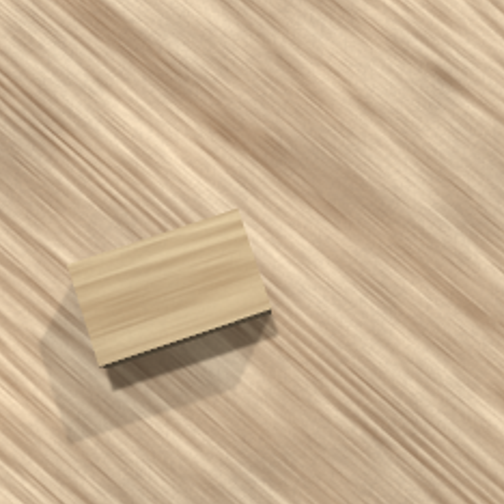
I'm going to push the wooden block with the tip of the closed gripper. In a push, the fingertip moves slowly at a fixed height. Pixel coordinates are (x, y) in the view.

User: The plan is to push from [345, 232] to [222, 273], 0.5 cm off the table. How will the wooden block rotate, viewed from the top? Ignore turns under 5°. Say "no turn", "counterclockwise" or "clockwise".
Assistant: no turn
